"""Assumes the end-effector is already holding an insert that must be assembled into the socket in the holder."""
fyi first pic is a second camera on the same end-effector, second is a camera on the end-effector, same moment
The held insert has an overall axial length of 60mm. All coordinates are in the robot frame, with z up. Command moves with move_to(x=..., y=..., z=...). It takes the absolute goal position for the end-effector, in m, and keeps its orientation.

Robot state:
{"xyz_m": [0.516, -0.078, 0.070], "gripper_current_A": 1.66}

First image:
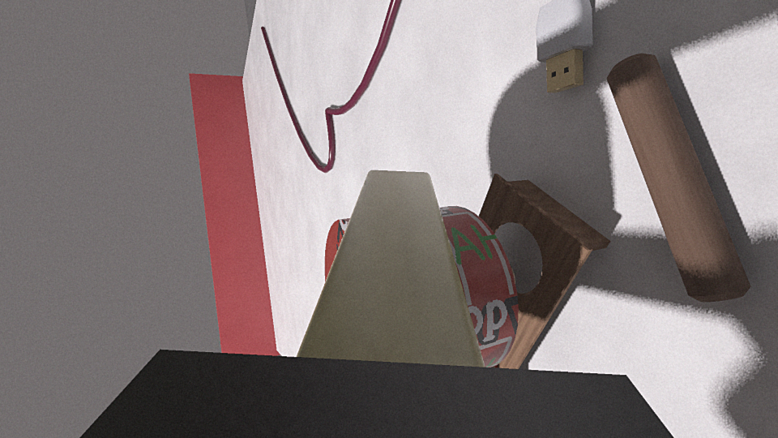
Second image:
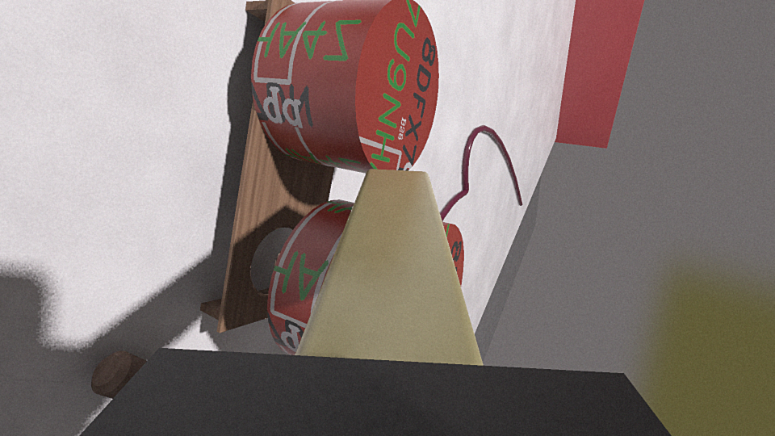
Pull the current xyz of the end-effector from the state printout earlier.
[0.516, -0.078, 0.070]
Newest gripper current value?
1.66 A
